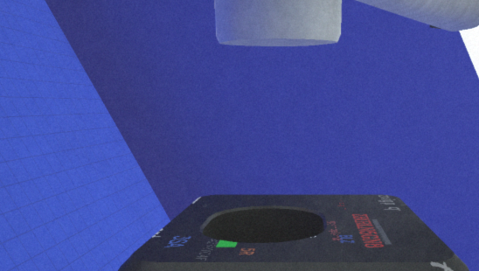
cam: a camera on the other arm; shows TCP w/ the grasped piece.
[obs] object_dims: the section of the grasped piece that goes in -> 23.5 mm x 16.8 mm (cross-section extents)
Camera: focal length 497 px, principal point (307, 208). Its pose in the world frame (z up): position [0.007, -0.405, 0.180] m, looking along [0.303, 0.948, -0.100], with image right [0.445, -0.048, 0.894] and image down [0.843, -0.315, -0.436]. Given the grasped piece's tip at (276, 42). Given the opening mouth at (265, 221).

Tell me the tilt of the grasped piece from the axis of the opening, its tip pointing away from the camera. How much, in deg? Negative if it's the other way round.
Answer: 3.8
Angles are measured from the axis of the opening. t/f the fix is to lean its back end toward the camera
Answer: false
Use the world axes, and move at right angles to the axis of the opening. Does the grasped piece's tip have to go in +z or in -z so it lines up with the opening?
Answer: -z
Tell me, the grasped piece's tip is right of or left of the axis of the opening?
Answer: right
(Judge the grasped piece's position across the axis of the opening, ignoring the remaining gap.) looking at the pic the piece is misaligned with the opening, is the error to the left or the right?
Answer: to the right
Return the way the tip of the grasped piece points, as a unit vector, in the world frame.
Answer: [0.89, -0.05, -0.45]
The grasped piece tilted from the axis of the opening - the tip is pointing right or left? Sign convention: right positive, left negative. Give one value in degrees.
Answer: -0.1
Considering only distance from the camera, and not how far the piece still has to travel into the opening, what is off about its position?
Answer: It is too close to the camera
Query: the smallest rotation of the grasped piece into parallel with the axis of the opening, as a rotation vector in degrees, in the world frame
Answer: [-2, 0, -3]
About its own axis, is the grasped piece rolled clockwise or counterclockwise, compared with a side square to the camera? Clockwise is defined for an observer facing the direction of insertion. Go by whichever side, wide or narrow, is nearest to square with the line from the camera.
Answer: counterclockwise
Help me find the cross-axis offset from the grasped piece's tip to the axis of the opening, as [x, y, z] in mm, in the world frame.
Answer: [-0.7, 3.3, -2.3]
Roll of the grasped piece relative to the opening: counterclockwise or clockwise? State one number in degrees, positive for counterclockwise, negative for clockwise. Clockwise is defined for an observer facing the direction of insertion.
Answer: 24.0
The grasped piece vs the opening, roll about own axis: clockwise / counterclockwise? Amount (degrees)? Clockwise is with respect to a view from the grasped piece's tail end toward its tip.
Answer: counterclockwise, 24.0 deg
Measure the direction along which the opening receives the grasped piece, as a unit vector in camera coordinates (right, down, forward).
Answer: [0.00, 0.98, 0.20]
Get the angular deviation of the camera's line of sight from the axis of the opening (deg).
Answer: 76.8 deg
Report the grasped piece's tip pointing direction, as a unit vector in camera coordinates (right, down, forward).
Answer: [-0.01, 0.96, 0.27]
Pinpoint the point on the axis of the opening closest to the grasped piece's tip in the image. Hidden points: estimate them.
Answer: (262, 45)
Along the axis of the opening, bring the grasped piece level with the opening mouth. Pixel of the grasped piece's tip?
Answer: (278, 225)
